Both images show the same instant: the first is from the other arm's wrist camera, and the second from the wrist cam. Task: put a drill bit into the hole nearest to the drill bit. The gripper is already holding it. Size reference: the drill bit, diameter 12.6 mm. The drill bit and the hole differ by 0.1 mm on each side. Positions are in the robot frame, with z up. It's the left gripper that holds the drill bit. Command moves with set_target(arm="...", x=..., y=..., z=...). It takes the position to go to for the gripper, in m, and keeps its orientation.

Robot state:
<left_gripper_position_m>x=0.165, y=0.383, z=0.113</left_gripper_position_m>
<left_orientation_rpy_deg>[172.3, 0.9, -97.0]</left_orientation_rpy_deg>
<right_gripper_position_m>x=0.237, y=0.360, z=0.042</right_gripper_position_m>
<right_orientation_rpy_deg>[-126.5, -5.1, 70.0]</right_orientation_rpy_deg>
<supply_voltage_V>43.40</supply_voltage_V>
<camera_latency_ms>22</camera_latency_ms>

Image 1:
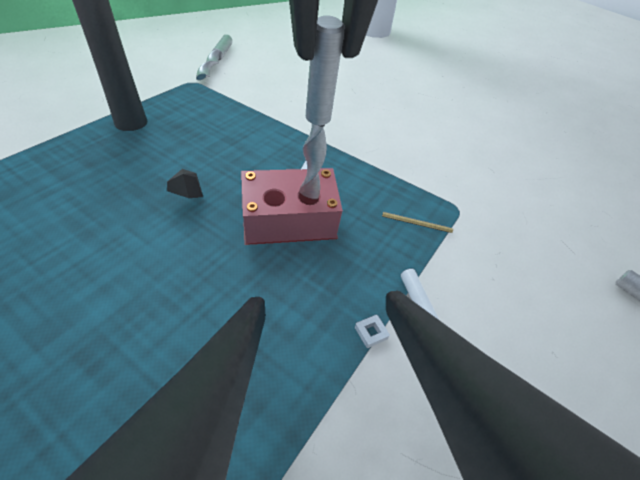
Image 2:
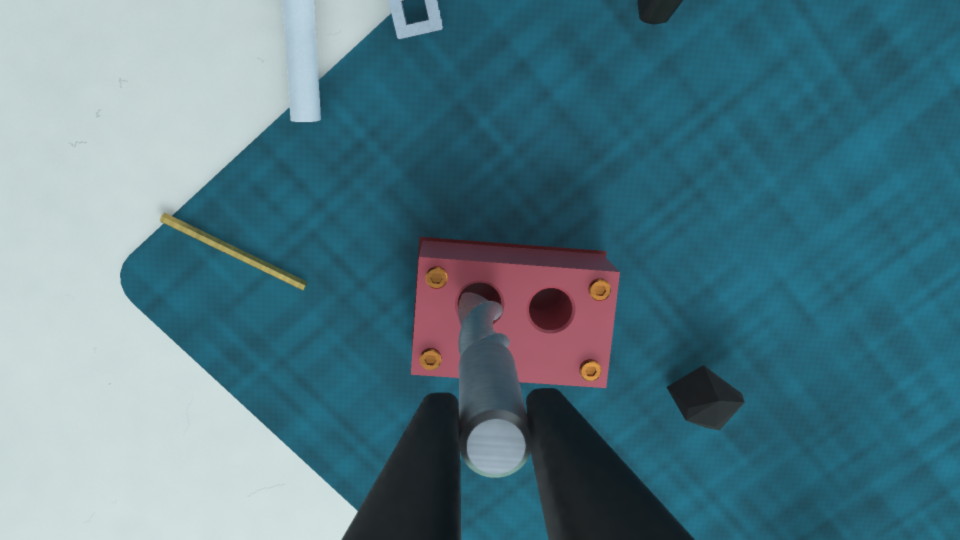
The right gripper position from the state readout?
x=0.237, y=0.360, z=0.042
